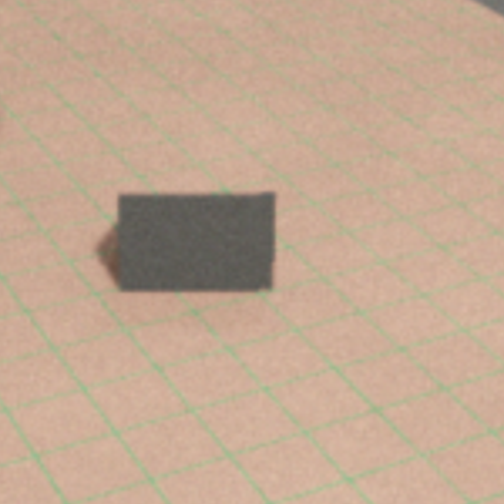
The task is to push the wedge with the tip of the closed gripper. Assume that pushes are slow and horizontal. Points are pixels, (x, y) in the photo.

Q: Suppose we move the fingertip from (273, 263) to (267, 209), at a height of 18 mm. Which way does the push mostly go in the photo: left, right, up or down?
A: up

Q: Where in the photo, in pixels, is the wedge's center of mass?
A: (196, 230)

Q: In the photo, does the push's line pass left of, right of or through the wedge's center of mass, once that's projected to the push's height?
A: Right of it

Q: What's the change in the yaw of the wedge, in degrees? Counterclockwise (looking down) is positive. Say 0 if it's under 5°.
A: 20
